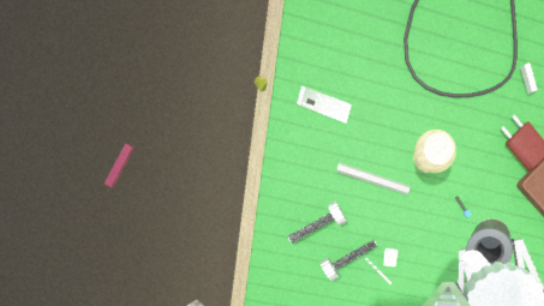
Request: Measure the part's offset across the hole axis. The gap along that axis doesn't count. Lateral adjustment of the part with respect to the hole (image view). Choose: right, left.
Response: Right
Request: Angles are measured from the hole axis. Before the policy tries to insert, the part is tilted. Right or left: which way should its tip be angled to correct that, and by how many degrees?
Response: Right, 14 degrees
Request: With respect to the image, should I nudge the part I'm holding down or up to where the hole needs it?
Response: up
